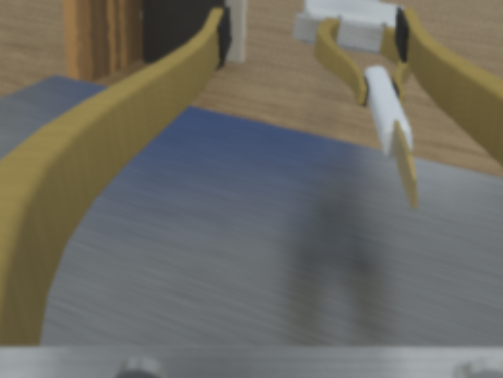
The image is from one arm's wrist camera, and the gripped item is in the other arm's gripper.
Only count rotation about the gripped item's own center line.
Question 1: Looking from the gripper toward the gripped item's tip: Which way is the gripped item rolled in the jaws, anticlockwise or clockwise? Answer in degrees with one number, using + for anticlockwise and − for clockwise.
-16
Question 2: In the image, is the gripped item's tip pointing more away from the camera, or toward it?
toward
